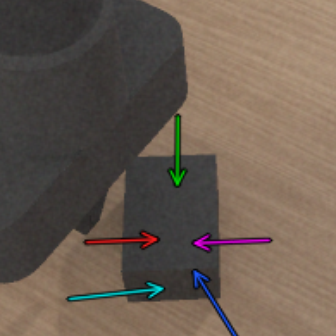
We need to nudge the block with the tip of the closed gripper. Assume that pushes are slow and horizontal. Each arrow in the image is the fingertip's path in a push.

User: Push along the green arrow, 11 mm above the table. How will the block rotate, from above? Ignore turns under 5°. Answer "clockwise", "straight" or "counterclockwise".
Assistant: straight
